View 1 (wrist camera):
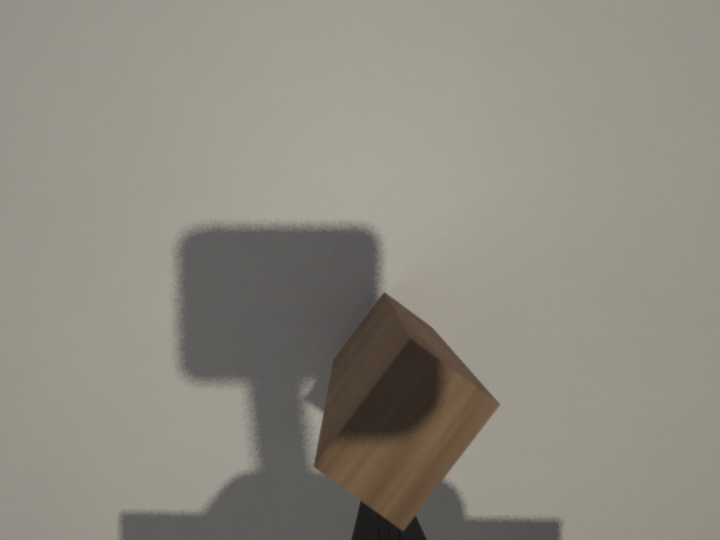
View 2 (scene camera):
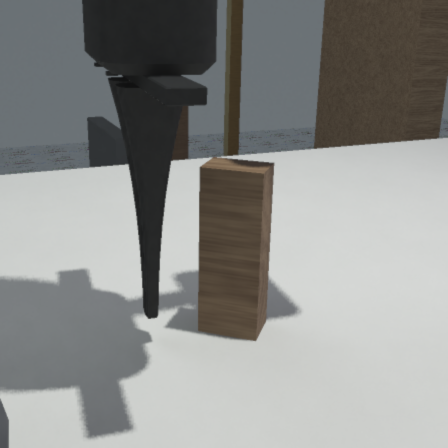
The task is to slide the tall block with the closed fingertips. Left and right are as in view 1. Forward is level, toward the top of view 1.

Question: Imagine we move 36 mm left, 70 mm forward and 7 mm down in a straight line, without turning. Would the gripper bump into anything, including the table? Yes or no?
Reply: Yes
